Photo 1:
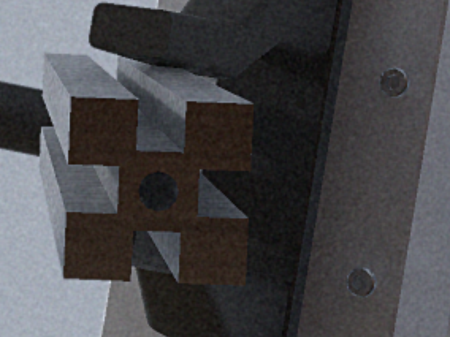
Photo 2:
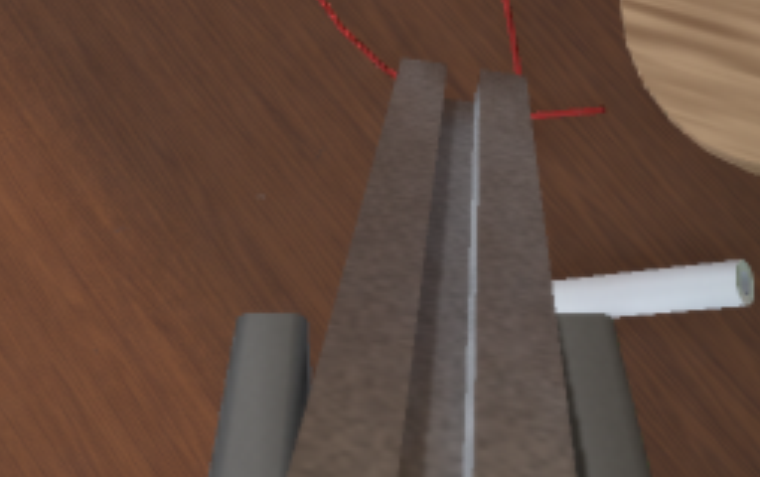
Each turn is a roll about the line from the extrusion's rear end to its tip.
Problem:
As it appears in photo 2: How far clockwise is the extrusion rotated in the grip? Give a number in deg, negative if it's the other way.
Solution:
7

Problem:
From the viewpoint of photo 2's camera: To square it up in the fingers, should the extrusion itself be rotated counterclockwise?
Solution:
yes

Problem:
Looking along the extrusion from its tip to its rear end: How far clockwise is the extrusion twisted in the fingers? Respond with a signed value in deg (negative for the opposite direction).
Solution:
-7

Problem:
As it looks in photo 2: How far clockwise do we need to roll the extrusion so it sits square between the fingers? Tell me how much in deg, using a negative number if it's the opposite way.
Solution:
-7
